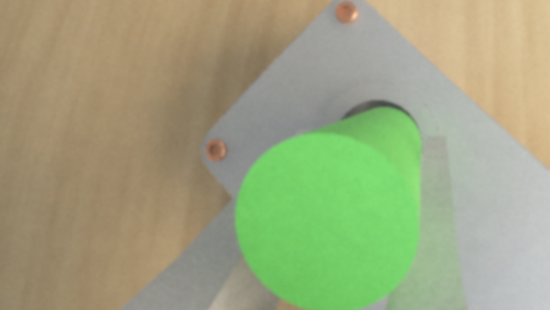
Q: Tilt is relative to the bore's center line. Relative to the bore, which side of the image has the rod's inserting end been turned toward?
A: Left
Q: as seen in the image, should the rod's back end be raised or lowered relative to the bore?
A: it should be raised.
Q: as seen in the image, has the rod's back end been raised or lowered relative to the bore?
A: it's been lowered.
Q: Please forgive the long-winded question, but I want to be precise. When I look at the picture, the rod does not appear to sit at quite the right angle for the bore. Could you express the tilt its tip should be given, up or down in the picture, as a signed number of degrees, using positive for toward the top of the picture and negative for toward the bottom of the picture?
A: -8°
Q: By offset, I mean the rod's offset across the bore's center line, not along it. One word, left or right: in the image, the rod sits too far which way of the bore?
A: right
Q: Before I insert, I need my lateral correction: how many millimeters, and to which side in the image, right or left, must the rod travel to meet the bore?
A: 2.3 mm, left
